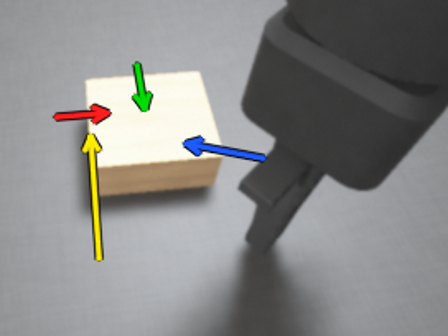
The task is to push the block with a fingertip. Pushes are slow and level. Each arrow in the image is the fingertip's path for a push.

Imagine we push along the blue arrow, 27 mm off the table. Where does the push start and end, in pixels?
From [263, 158] to [186, 143]

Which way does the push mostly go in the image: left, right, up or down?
left

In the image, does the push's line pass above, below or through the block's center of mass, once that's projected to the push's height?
Below it

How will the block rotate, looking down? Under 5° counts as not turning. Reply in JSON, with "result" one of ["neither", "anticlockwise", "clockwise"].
{"result": "clockwise"}
